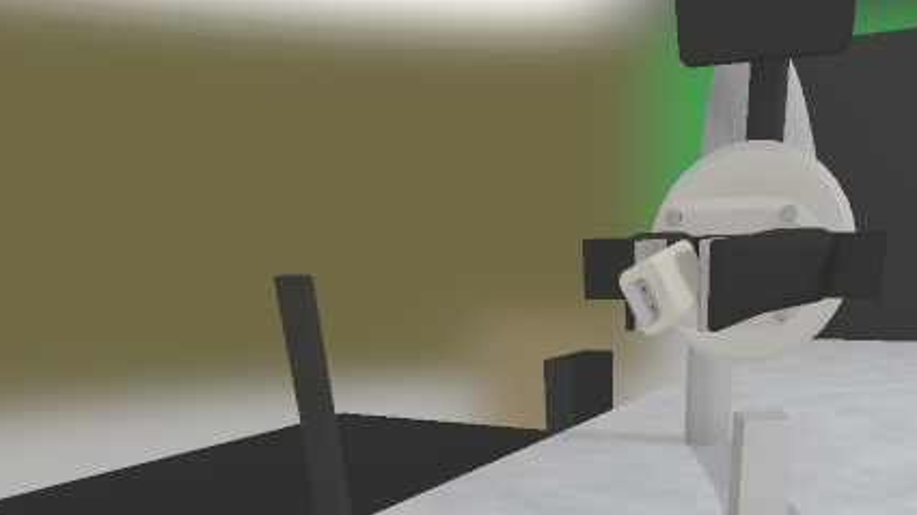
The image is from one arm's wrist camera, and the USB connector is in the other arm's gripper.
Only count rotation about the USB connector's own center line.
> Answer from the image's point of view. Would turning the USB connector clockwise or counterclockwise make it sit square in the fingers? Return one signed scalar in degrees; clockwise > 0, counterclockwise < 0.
26
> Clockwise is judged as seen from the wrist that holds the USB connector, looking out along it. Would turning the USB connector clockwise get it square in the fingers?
no
